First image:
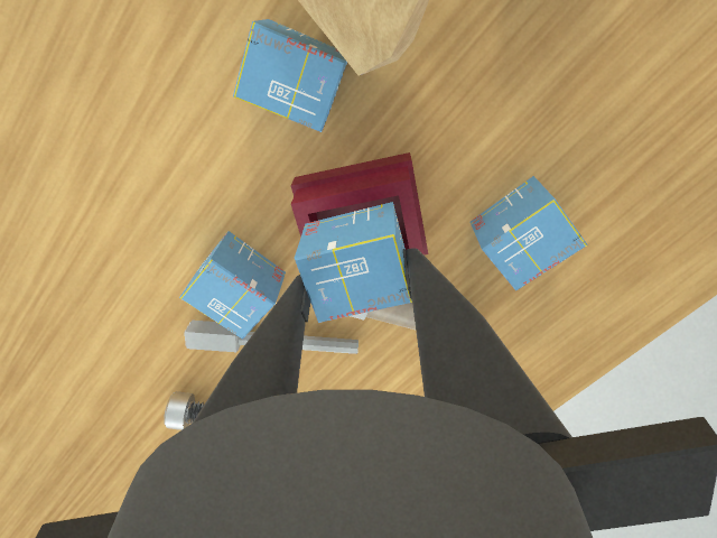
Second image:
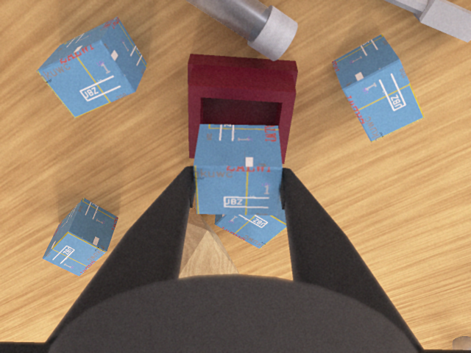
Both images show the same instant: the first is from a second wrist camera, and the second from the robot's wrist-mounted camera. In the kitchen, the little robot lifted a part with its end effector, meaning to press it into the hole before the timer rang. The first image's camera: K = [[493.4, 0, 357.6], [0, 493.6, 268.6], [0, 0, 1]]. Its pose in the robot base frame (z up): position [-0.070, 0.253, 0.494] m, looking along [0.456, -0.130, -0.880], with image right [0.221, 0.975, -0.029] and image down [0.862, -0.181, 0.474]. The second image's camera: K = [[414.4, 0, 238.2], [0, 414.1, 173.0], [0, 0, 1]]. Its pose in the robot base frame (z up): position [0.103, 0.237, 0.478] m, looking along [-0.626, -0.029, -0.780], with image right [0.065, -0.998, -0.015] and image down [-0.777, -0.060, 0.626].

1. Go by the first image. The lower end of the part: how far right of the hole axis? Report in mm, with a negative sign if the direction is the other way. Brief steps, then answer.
Leading end at [357, 242], hole at [360, 237]
Gap along the axis ≈ 11.3 mm
Pushed straight in, it lands at [358, 230]
Its miss has a component of 2.3 px left
Scale that way ≈ 2.65 px/mm
Offset = 2.3 / 2.65 = 0.9 mm
Answer: -0.9

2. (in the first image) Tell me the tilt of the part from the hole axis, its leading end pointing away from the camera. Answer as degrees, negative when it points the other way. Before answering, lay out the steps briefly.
If it were straight, the part would be seen about 25° from end-on
It's seen about 25° from end-on
Its rear end leans 25 - 25 = 0°
Answer: 0

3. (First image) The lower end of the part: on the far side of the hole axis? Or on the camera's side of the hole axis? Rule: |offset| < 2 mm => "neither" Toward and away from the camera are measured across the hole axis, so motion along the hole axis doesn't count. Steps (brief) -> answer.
The first image: leading end at [357, 242], hole at [360, 237]
The second image: leading end at [238, 148], hole at [239, 127]
Let g be the gap along the axis, d the offset away from the first image's camera, and s the offset to the right in the first image
s ≈ -0.9 mm
In the first image it looks 1.9 mm out along the axis: 0.42 g + 0.91 d + 0.01 s = 1.9
In the second image it looks 8.8 mm out along the axis: 0.54 g - 0.8 d - 0.27 s = 8.8
Solving: g = 11.3 mm, d = -3.1 mm
Answer: Camera's side

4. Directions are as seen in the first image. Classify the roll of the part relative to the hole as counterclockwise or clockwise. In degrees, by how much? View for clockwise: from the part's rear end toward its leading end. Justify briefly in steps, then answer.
Across its leading end, its midline runs from [317, 252] to [399, 233]
Matched to the hole, that would run from [317, 250] to [399, 234]
So it's rolled about 3° counterclockwise
Answer: Counterclockwise, 3°
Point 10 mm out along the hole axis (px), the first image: [360, 249]
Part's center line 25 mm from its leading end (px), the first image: [355, 276]
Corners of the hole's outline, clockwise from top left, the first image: [307, 213], [398, 195], [411, 260], [325, 276]
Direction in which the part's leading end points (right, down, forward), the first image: [0.03, -0.47, 0.88]
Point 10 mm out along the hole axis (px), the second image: [239, 140]
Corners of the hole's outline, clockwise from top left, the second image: [200, 97], [282, 102], [274, 154], [200, 150]
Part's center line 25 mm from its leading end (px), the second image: [237, 187]
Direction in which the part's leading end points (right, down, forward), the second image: [0.01, -0.63, 0.77]
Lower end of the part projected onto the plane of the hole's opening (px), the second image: [238, 133]

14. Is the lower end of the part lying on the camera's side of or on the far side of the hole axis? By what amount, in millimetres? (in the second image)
Far side, 3.2 mm

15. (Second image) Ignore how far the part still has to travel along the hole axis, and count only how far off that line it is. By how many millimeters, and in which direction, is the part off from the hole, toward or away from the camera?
3.2 mm away from the camera
